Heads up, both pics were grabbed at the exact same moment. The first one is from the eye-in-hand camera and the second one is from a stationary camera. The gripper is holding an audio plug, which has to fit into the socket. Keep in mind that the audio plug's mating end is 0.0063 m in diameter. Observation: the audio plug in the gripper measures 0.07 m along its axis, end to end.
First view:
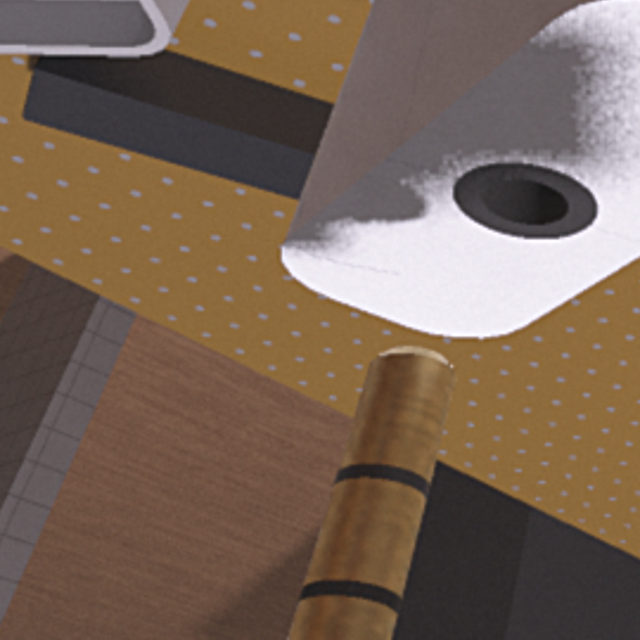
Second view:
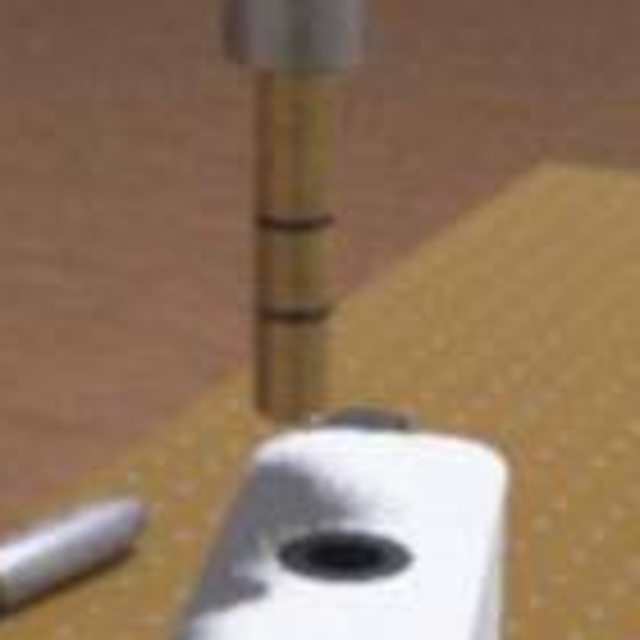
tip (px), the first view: (416, 359)
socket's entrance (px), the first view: (526, 202)
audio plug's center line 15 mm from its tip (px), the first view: (358, 571)
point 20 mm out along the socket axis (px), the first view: (469, 443)
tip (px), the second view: (292, 416)
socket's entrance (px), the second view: (345, 557)
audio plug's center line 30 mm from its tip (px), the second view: (294, 54)
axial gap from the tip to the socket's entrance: 13.8 mm
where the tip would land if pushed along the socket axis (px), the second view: (291, 571)
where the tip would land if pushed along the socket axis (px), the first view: (460, 200)
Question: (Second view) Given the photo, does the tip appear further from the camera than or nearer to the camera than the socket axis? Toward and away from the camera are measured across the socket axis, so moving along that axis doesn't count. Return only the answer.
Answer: nearer
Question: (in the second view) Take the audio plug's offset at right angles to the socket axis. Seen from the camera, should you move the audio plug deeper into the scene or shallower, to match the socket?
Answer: Deeper
